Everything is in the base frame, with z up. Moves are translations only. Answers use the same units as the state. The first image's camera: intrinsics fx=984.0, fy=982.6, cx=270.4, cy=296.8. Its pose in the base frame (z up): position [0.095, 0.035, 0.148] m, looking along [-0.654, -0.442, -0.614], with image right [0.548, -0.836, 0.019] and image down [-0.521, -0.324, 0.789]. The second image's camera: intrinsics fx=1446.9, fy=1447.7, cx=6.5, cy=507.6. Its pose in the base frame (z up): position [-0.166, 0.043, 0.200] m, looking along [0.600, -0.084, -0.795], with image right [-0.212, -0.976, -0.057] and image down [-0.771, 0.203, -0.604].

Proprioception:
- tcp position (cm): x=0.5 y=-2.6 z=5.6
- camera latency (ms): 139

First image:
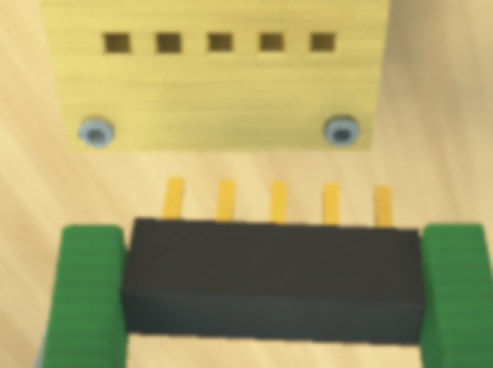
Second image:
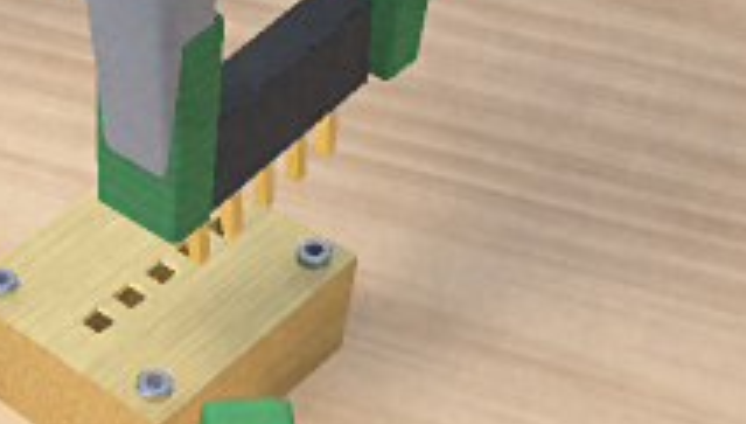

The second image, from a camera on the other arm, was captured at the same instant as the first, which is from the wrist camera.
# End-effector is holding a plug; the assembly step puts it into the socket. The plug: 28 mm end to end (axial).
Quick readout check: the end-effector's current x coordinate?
0.5 cm

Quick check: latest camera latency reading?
139 ms
